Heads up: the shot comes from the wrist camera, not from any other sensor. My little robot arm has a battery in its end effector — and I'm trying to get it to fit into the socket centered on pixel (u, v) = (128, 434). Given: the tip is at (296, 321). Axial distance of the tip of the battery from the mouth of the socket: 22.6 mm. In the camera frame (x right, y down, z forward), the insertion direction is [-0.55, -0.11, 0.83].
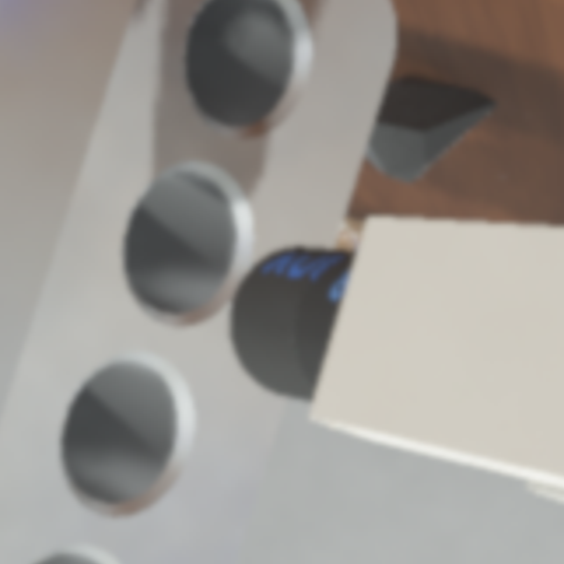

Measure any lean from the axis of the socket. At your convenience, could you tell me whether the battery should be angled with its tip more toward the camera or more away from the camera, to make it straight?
Toward

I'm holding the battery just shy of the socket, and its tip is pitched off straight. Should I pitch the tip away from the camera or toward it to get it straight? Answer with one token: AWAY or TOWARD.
TOWARD

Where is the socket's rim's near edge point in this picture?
(72, 419)

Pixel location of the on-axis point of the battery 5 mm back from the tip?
(320, 325)

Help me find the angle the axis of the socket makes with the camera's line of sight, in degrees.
39°

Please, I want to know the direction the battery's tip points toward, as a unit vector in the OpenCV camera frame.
[-0.32, 0.00, 0.95]

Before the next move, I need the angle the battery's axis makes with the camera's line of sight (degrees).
26°

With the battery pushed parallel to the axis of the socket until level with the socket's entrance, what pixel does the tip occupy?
(150, 284)

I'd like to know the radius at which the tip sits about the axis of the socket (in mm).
15.6 mm
